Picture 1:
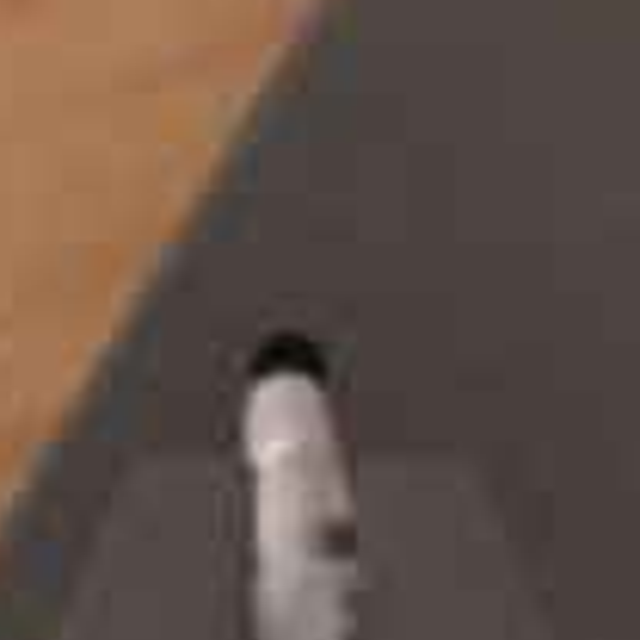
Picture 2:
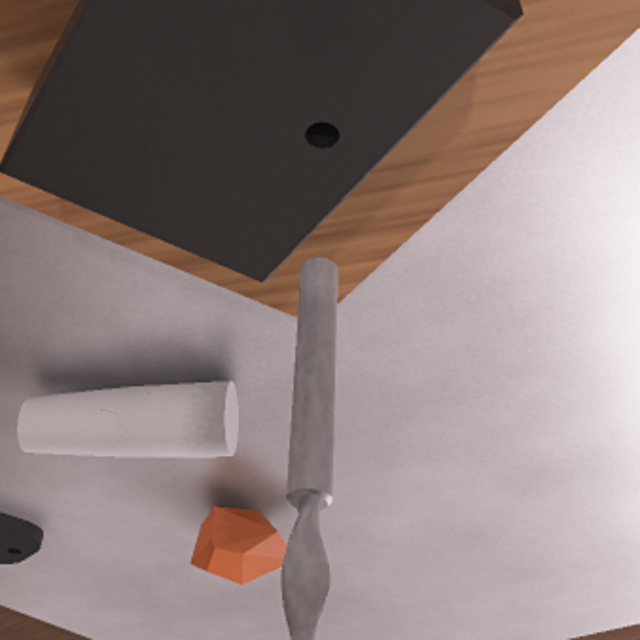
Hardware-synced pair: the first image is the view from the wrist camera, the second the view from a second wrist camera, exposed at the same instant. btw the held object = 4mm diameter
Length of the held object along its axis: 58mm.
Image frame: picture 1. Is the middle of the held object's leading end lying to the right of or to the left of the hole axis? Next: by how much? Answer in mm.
0.0 mm
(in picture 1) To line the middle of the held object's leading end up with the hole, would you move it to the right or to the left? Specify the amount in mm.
0.0 mm
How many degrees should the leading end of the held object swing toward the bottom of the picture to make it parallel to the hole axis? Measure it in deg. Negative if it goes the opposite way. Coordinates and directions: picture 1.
-2.0
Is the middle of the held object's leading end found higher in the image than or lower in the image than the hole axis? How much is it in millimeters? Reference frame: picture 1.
0.7 mm higher
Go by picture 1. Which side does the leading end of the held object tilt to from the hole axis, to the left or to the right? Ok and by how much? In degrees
0.9 degrees left
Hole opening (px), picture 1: [289, 370]
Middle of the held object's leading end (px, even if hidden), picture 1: [287, 415]
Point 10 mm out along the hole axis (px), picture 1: [289, 397]
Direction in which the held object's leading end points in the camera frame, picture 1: [-0.02, 0.09, 1.00]
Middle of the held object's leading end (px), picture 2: [319, 266]
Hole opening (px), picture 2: [322, 135]
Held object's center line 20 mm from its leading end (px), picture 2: [311, 439]
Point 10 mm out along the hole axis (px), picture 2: [321, 191]
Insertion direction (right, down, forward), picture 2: [0.03, -0.68, 0.73]
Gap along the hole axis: 20.9 mm
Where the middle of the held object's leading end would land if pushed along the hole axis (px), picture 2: [322, 139]
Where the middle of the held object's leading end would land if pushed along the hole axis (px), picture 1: [288, 358]
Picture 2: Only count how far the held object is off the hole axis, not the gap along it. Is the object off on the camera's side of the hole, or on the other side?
the other side
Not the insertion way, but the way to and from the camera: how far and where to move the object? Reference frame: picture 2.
0.7 mm closer to the camera
